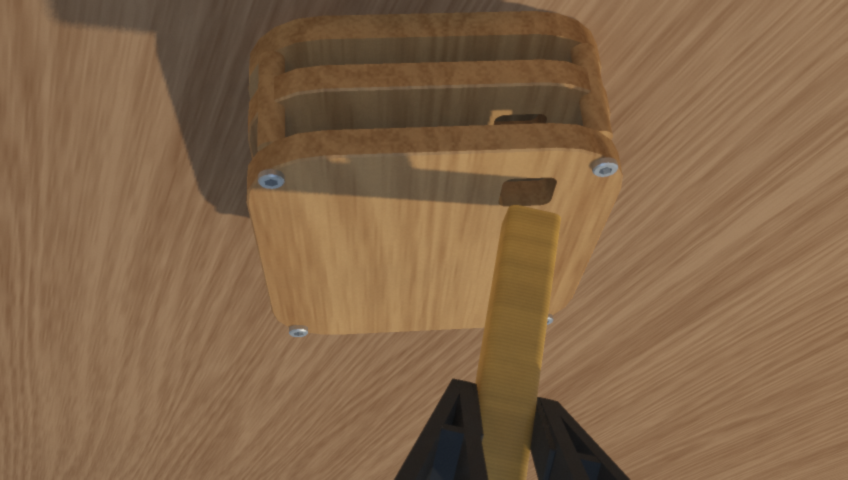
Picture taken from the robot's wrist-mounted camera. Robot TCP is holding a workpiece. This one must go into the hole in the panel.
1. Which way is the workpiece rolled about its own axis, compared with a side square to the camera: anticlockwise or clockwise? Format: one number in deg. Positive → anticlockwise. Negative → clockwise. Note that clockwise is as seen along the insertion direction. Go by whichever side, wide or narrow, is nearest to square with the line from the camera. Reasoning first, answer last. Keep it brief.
Across its tip, its midline runs from (504, 216) to (556, 227)
Square to the camera, that would run from (504, 217) to (557, 225)
So it's rolled about 8° clockwise
So: -8
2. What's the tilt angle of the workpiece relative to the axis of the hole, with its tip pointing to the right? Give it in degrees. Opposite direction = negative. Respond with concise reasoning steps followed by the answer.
Tip at (530, 221)
30 mm back along its center line: (508, 369)
If it were straight, that would be at (552, 372)
The difference has a component of 42.6 px to the left
At about 5.77 px/mm, that's 42.6 / 5.77 = 7.4 mm
Its tail end leans asin(7.4 / 30) = 14° that way, so its tip points to the right
So: 14
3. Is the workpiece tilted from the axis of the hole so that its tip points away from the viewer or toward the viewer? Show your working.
If it were straight, the workpiece would be seen about 62° from end-on
It's seen about 60° from end-on
Its tail end leans 62 - 60 = 2° toward the viewer, so its tip points away from the viewer
So: away
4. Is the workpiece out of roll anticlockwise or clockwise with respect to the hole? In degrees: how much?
clockwise, 4°
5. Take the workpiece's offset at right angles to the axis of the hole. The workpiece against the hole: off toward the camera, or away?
away
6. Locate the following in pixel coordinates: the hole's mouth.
(527, 192)
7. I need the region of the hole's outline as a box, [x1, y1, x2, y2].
[497, 177, 558, 207]
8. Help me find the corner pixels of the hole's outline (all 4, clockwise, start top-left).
(503, 179), (558, 177), (549, 205), (497, 207)
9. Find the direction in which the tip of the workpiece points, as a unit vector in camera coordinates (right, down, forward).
[0.18, -0.87, 0.46]
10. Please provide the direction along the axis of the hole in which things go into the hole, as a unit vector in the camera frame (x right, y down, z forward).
[-0.07, -0.88, 0.46]
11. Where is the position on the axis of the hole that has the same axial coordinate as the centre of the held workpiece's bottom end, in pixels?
(531, 220)
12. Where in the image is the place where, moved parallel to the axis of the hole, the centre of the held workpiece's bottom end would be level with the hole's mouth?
(526, 194)
